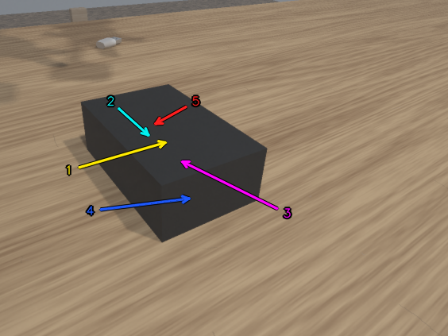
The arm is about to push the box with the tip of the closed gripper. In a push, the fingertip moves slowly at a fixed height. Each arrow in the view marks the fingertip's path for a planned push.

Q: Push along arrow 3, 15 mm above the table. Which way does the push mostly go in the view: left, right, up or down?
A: left

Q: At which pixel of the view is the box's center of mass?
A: (165, 148)

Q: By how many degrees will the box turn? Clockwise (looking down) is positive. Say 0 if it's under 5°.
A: 0
